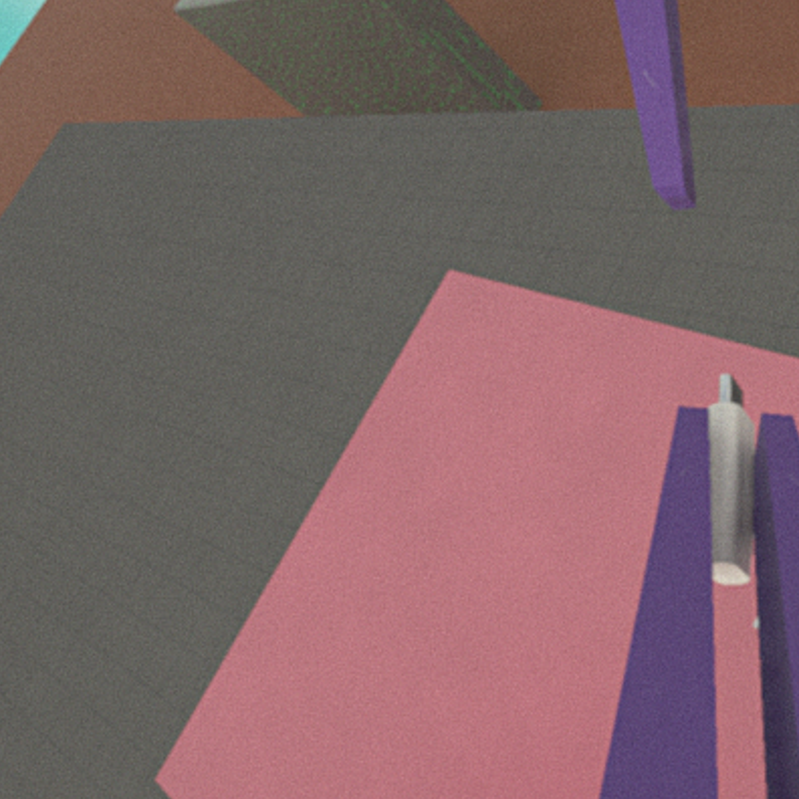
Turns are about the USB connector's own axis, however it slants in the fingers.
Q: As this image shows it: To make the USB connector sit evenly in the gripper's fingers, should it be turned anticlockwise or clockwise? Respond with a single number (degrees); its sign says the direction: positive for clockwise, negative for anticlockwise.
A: 26.4
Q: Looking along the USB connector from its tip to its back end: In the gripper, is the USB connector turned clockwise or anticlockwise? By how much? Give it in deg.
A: clockwise, 26.4 degrees
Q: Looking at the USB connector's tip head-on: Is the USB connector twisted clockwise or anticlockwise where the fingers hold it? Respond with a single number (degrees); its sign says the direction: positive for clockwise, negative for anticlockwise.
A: 26.4
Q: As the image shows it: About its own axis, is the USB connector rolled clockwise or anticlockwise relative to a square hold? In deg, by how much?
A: anticlockwise, 26.4 degrees
